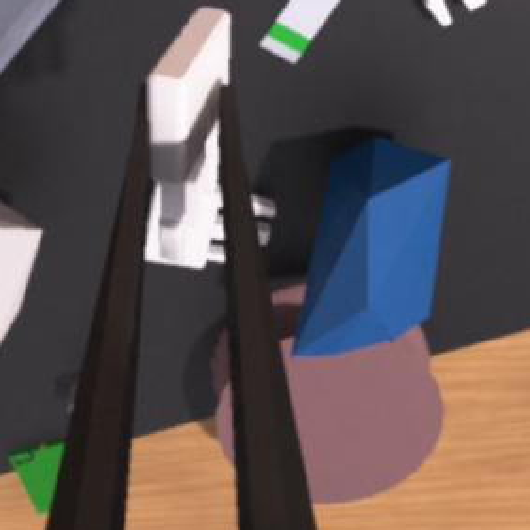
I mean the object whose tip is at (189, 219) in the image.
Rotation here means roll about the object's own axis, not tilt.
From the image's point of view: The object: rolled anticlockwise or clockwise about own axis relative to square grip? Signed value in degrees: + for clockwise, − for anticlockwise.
18.1
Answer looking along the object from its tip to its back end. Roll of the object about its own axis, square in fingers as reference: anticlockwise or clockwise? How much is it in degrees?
Anticlockwise, 18.1°
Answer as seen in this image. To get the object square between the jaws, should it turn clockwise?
No
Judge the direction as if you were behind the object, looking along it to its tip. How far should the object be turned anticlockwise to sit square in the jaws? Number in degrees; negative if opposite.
18.1
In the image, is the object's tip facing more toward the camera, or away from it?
Away
